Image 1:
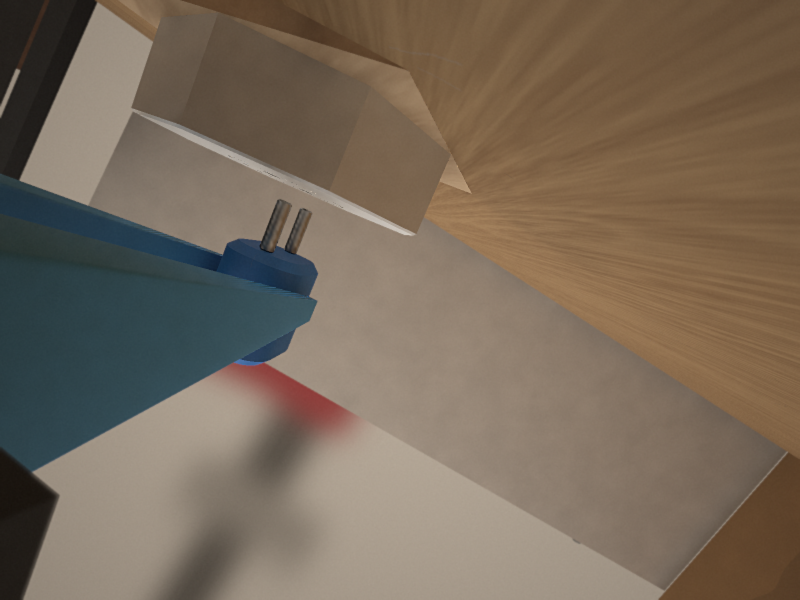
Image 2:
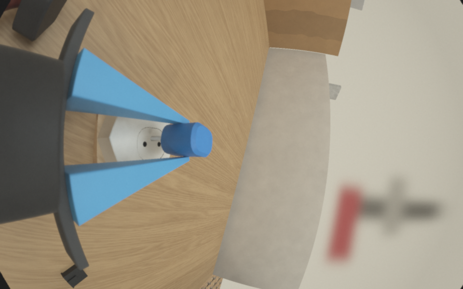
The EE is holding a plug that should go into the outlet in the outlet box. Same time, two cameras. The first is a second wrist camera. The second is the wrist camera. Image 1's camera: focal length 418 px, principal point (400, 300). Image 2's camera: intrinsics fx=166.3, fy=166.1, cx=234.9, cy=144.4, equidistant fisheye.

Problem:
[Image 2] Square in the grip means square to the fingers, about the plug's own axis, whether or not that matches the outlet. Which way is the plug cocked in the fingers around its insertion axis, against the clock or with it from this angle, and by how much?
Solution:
With the clock, 11.9°

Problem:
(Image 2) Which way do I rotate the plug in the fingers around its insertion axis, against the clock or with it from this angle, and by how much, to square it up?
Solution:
Against the clock, 11.9°

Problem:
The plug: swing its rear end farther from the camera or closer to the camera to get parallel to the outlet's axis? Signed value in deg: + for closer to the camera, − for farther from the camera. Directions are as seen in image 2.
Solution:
0.0

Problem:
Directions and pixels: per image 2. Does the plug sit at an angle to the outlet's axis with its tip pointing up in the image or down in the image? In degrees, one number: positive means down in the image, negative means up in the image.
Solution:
0.0

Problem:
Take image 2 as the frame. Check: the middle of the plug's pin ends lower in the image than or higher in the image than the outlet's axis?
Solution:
higher

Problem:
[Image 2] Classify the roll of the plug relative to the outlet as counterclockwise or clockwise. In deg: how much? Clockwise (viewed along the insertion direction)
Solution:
clockwise, 11.9°

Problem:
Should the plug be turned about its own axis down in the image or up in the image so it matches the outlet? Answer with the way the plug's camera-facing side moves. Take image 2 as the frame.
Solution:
down

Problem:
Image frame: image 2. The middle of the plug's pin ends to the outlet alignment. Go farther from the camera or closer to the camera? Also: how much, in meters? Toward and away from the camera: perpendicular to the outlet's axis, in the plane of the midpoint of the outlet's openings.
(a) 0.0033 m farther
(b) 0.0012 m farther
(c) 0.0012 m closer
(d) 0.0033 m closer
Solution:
d
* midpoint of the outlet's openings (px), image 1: (290, 183)
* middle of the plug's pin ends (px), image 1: (296, 205)
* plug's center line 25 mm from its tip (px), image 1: (267, 279)
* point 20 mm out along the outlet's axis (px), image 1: (266, 244)
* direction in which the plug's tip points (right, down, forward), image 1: [0.40, -0.91, -0.12]
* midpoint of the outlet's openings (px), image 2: (152, 144)
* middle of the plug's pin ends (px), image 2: (158, 141)
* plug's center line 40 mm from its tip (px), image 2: (195, 140)
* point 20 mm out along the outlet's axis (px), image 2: (168, 144)
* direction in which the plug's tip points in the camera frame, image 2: [-0.96, 0.00, 0.29]
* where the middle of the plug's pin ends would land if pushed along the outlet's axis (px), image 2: (154, 141)
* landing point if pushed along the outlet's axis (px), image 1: (303, 189)

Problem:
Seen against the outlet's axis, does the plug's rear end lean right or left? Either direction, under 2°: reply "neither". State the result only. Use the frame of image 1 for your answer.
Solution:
neither
